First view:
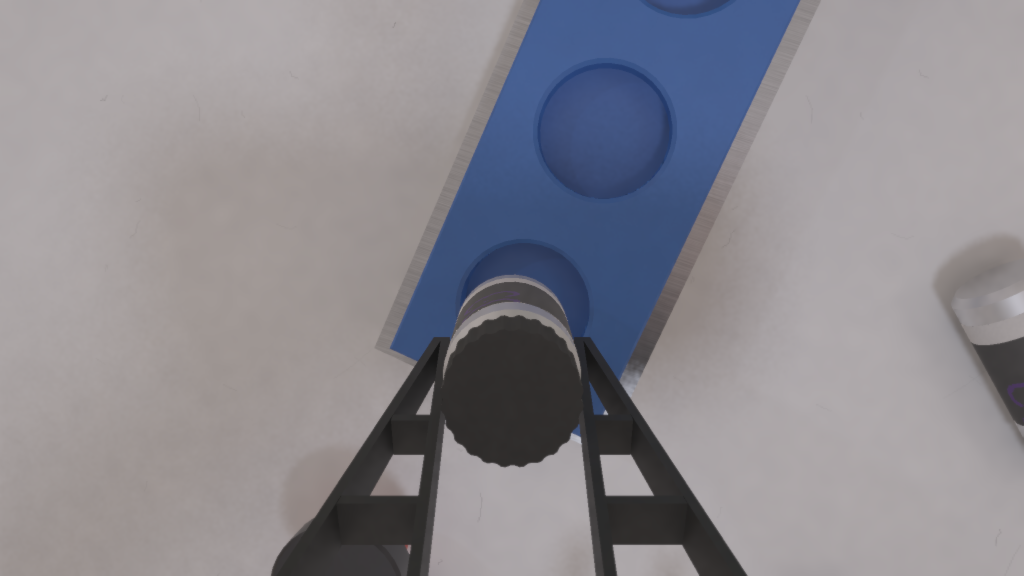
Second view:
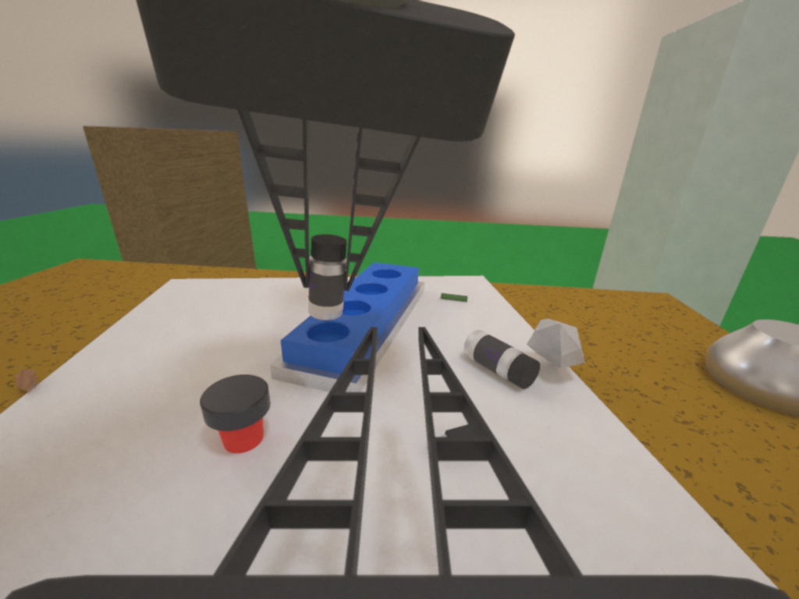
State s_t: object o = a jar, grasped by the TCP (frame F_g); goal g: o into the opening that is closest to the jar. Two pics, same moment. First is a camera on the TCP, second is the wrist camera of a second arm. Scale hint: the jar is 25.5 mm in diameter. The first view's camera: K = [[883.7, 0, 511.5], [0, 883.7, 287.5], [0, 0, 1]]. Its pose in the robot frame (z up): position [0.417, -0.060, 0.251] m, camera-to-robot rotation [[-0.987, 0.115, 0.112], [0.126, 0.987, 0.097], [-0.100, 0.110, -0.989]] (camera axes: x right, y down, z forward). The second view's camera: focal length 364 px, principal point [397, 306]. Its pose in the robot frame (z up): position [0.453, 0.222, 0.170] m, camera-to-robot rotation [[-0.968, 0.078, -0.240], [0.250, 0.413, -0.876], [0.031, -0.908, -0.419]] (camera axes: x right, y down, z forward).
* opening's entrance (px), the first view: [524, 308]
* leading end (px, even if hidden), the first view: [511, 327]
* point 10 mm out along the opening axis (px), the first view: [520, 314]
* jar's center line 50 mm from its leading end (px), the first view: [511, 386]
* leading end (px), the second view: [325, 313]
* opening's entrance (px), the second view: [328, 330]
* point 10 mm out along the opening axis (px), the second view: [327, 319]
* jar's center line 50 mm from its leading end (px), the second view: [328, 250]
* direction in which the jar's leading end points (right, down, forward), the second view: [-0.14, 0.88, 0.45]
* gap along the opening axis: 1.62 cm
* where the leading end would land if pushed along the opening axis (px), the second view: [326, 332]
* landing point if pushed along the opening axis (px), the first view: [518, 317]
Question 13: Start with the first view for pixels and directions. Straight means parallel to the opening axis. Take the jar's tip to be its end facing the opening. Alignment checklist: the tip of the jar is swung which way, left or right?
left
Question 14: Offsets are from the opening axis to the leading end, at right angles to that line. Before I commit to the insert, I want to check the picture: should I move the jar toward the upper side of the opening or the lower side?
Move it toward the upper side in the picture.
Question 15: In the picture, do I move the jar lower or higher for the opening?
Move it higher in the picture.
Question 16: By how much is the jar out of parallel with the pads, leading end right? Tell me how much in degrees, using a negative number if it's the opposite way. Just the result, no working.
0
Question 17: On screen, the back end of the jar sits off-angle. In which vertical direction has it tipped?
Down
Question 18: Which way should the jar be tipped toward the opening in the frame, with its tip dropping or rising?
dropping
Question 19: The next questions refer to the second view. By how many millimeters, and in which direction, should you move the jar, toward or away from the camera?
2.2 mm away from the camera
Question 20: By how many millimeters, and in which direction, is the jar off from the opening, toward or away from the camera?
2.2 mm toward the camera
